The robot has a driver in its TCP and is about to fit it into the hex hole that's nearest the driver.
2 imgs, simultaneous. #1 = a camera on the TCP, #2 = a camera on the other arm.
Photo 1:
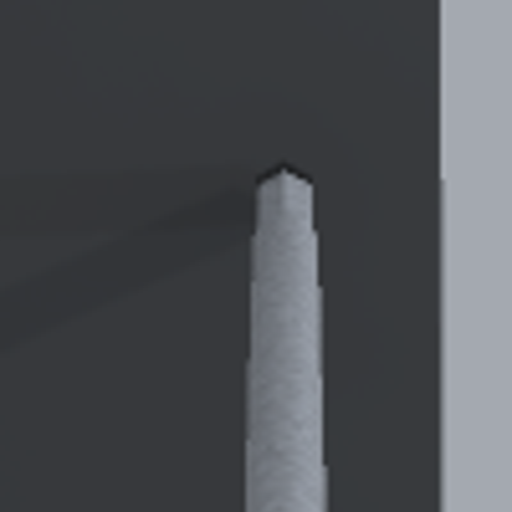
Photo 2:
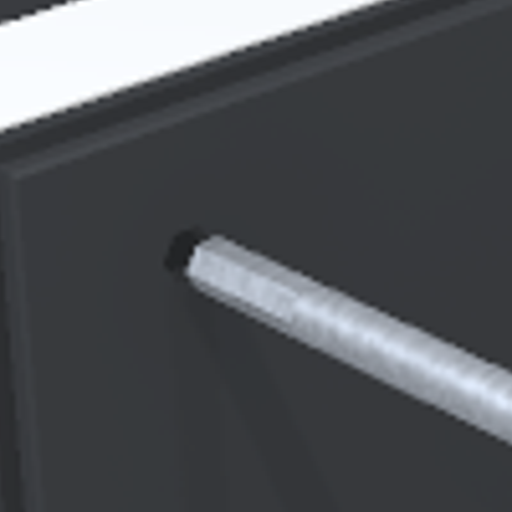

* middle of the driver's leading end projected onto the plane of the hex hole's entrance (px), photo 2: (189, 254)
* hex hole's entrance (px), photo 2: (187, 254)
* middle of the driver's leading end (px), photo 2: (205, 261)
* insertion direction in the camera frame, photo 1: [-0.07, -0.29, 0.95]
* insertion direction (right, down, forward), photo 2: [-0.59, -0.37, 0.72]
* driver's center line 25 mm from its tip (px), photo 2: (483, 395)
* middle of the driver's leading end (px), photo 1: (285, 200)
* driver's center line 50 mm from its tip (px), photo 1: (285, 464)
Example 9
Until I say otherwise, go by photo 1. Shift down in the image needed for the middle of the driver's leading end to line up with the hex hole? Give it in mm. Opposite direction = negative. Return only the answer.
0
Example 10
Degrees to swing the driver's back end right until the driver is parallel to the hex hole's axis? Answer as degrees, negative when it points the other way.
+4
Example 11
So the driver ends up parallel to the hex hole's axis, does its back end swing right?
yes
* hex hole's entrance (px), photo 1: (283, 193)
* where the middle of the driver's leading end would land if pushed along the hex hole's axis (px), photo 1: (283, 195)
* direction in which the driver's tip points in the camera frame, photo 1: [-0.01, -0.39, 0.92]
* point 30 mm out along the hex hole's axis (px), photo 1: (317, 280)
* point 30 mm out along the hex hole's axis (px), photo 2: (490, 404)
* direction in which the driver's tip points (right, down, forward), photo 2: [-0.67, -0.38, 0.63]
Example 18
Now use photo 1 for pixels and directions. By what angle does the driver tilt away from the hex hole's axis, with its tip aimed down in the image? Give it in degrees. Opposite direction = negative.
-6
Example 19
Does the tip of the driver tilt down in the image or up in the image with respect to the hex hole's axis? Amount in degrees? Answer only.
up, 6°
